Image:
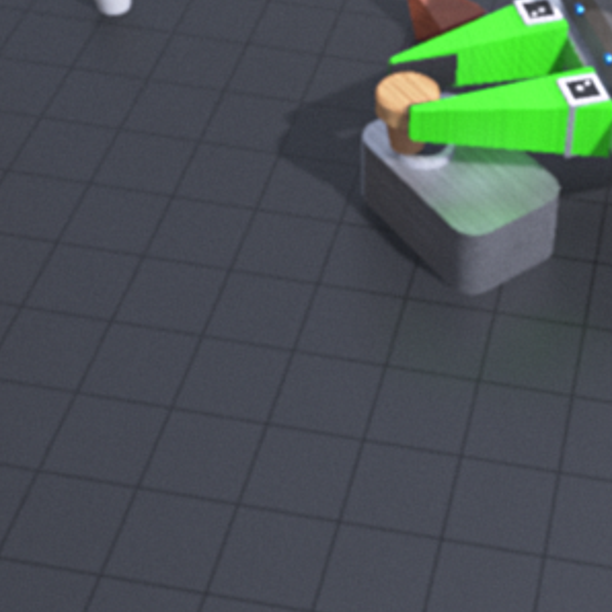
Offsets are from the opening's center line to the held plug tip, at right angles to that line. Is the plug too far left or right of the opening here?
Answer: left

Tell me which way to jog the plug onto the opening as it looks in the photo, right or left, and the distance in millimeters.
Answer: Right, 7.4 millimeters

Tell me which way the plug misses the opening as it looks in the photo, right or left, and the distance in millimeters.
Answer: Left, 7.4 millimeters
